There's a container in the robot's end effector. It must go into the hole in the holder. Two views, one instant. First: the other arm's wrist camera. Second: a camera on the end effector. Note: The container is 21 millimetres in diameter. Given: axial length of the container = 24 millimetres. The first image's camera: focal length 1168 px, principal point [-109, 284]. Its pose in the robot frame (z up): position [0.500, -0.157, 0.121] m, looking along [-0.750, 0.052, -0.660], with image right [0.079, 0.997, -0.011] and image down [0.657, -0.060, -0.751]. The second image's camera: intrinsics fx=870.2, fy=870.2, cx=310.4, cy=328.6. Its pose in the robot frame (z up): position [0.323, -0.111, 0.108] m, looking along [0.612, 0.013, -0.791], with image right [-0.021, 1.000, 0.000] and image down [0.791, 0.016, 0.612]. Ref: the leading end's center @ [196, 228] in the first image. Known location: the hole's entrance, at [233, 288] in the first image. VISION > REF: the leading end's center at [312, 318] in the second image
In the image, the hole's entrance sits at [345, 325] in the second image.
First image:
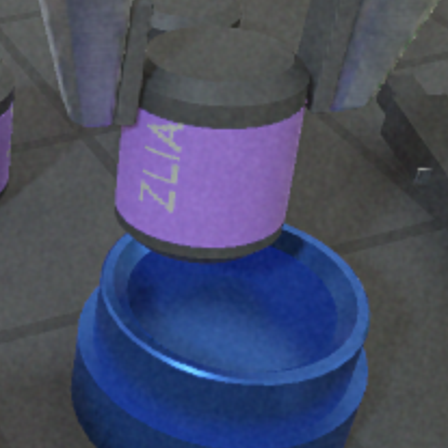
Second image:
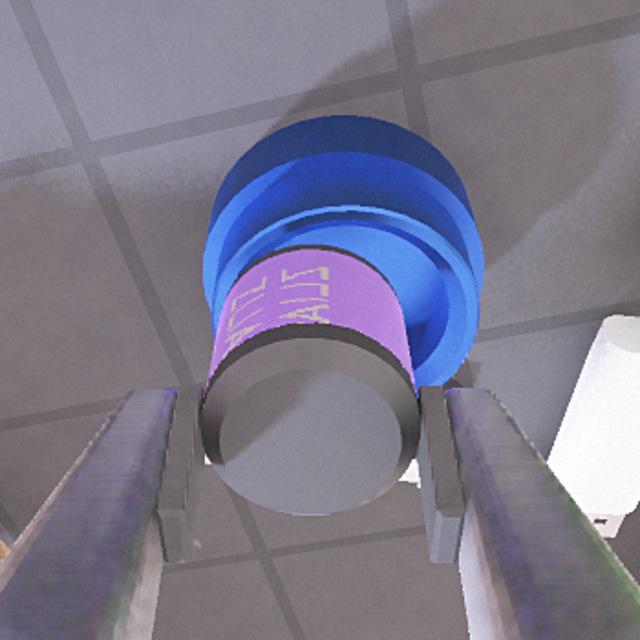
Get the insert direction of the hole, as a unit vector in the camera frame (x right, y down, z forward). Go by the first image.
[0.01, 0.75, 0.66]

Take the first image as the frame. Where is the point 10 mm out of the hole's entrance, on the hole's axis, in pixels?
[248, 227]

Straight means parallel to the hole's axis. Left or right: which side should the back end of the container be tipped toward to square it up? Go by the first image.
Right

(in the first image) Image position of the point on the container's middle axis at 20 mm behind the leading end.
[214, 85]

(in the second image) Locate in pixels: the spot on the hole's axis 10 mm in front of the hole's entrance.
[348, 376]

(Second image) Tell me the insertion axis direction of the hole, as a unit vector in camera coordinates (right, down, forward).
[0.00, -0.61, 0.79]

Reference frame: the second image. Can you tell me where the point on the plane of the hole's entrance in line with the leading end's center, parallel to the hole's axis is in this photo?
[312, 289]

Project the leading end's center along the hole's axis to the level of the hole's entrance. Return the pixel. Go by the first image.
[188, 263]

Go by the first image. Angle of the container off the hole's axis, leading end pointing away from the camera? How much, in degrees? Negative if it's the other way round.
-6.7

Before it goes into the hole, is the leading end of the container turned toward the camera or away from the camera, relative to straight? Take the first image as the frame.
toward

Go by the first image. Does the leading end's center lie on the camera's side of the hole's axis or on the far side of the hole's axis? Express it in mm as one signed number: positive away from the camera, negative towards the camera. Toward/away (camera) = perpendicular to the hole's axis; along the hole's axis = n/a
3.2

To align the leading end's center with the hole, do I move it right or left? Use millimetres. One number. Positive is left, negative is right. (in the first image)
-6.2

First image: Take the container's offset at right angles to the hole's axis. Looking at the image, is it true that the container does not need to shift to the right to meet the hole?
No

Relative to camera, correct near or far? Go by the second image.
Far
